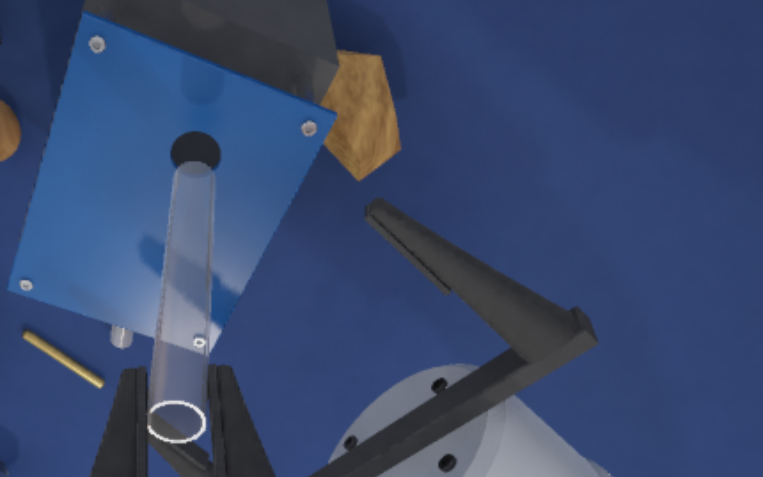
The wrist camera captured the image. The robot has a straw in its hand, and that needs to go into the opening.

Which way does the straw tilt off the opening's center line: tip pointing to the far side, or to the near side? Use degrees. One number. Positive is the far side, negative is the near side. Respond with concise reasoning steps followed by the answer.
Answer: If it were straight, the straw would be seen about 29° from end-on
It's seen about 30° from end-on
Its tail end leans 30 - 29 = 1° to the far side, so its tip points to the near side
Answer: -1
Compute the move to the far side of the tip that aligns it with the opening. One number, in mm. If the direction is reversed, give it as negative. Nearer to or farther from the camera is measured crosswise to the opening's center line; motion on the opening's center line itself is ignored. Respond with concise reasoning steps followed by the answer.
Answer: Tip at (194,180), opening at (195,155)
Gap along the axis ≈ 17.3 mm
Pushed straight in, it lands at (198,148)
Its miss has a component of 7.0 px to the near side
Scale that way ≈ 3.41 px/mm
Offset = 7.0 / 3.41 = 2.1 mm
Answer: 2.1
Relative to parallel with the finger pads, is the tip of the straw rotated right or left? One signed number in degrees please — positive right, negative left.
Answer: 5
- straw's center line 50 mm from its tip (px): (185,302)
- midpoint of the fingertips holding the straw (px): (177,376)
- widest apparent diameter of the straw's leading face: 42 px
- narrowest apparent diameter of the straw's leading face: 38 px
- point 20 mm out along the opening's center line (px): (191,192)
